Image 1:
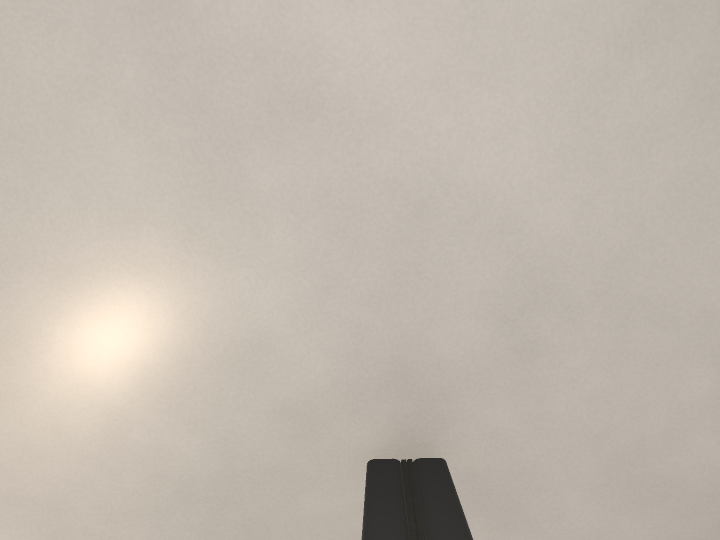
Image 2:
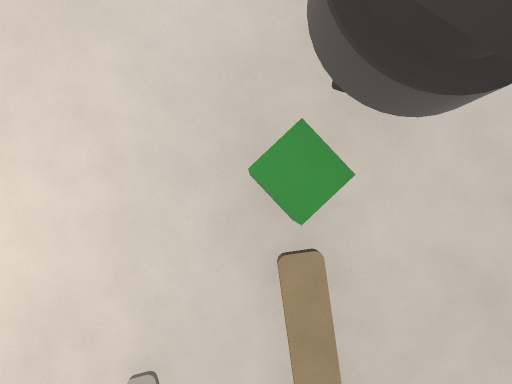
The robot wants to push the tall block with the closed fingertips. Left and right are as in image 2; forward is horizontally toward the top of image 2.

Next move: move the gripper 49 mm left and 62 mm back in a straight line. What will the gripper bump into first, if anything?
The tall block
